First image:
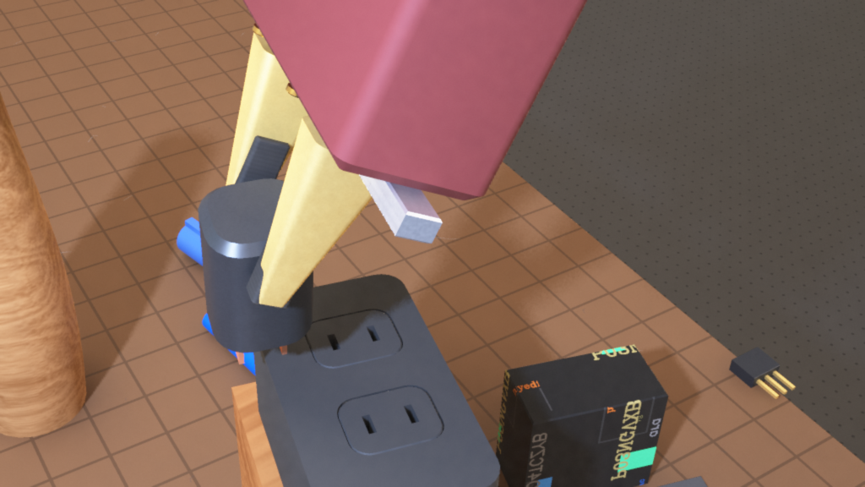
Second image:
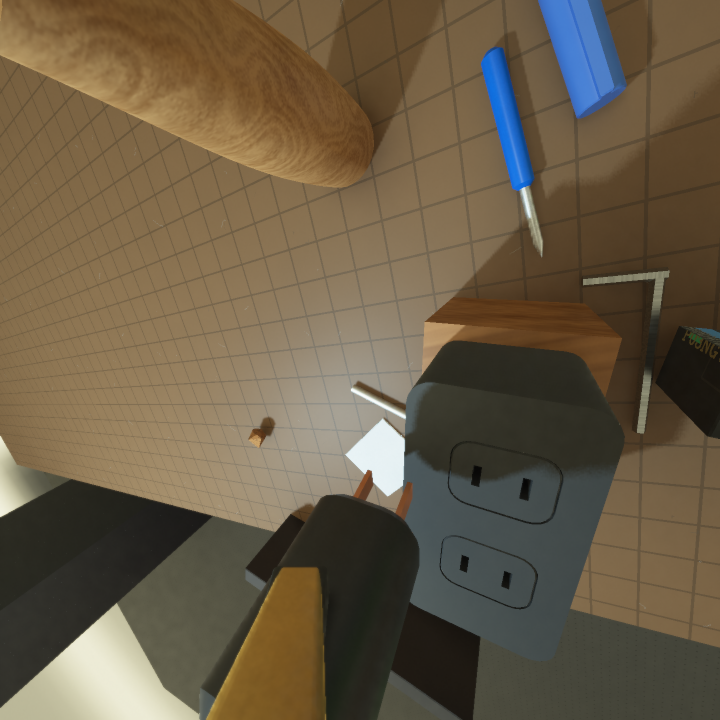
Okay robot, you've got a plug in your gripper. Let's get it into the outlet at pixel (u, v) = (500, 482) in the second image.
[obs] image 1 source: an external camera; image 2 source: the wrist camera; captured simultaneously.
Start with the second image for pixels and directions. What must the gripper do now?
Tilt the plug's rear end 9° closer to the camera, pivoting on its tip. Shift the plug 28.7 mm right and 9.5 mm closer to the camera. Then push it straight in.

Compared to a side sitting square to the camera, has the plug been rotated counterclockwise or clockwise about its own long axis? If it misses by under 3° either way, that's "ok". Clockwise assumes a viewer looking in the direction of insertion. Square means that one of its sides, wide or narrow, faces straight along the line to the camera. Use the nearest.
Counterclockwise
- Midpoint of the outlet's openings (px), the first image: [353, 337]
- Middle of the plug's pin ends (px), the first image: [260, 351]
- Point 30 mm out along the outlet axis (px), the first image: [352, 262]
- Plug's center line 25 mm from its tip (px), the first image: [258, 296]
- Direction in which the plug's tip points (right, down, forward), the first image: [-0.09, 0.68, 0.72]
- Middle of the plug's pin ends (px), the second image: [390, 482]
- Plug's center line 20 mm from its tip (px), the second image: [363, 543]
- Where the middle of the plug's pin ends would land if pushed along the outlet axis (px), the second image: [398, 467]
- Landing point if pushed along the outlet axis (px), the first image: [262, 369]

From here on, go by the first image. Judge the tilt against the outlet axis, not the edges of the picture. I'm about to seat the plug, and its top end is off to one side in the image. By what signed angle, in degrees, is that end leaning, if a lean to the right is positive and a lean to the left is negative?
2°

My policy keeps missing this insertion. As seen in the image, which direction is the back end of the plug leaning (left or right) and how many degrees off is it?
Right, 2 degrees
